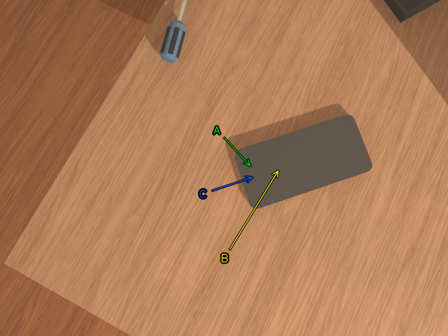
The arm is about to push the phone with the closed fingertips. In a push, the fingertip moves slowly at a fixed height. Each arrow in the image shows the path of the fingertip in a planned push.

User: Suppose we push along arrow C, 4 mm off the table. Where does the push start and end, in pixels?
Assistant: From (212, 190) to (252, 177)

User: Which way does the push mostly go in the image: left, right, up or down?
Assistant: right

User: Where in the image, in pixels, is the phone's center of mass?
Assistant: (302, 160)

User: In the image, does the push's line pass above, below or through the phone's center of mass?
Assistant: Through it

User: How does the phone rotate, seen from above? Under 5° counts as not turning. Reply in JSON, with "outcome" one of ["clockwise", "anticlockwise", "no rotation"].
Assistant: {"outcome": "no rotation"}
